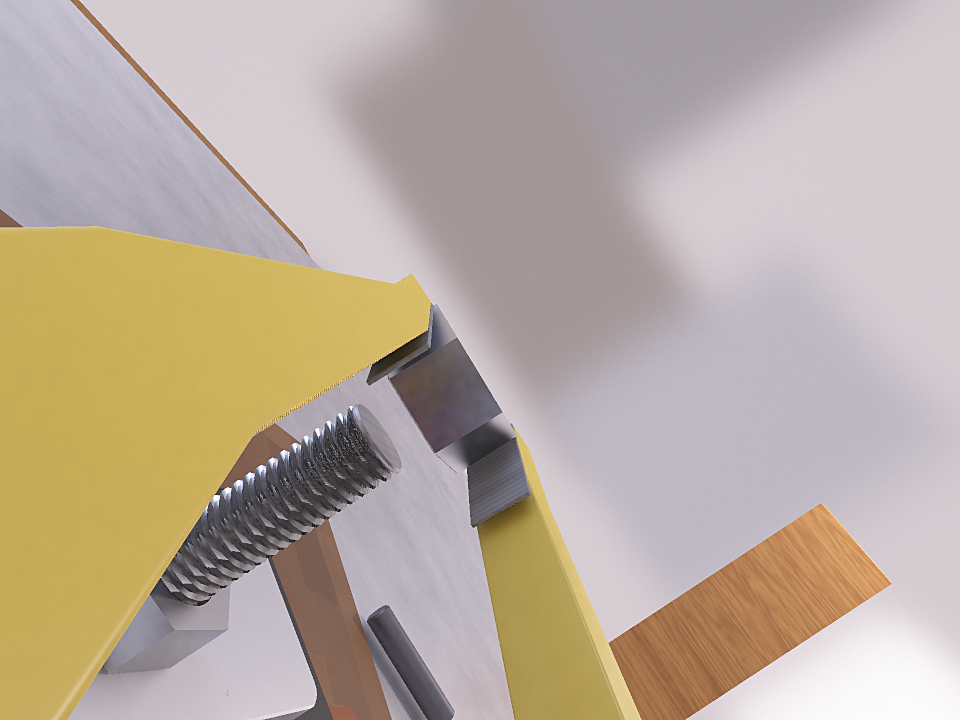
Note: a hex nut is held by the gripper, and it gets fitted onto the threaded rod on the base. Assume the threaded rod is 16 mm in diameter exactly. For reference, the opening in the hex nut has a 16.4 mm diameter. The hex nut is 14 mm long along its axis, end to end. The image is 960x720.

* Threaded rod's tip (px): (380, 436)
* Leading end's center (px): (416, 408)
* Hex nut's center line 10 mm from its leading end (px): (461, 380)
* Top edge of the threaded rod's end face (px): (359, 404)
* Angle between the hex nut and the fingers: 97°
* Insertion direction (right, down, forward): [-0.84, 0.55, 0.00]
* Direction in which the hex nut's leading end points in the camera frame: [-0.85, 0.52, -0.01]
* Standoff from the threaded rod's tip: 8 mm
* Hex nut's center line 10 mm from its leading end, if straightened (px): (460, 379)
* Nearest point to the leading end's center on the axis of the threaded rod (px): (417, 411)
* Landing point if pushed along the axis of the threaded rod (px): (378, 433)
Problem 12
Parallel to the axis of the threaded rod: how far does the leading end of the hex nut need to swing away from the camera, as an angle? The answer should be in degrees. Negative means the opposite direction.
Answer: +1
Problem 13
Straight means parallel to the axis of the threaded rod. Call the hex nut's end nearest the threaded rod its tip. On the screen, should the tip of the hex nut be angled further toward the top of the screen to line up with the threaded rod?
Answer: No
